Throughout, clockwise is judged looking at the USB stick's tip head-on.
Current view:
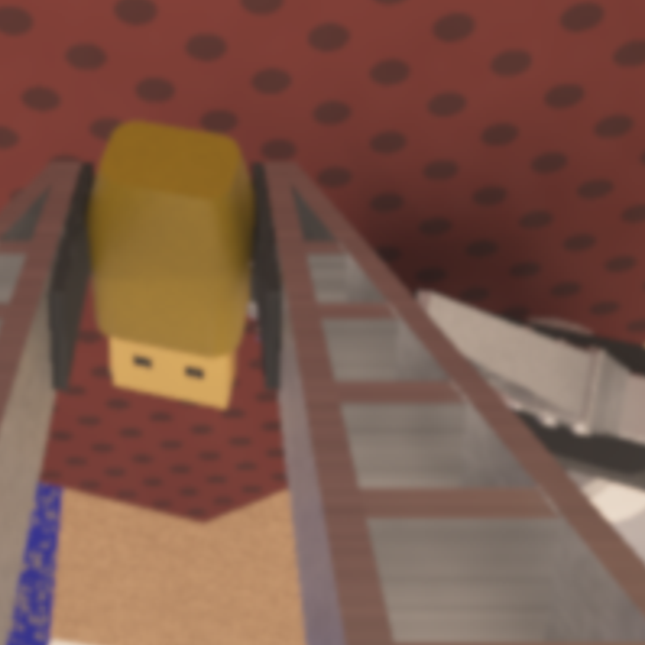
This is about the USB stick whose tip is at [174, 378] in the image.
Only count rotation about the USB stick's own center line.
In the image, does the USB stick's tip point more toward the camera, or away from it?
away
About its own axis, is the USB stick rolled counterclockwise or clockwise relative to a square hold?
counterclockwise
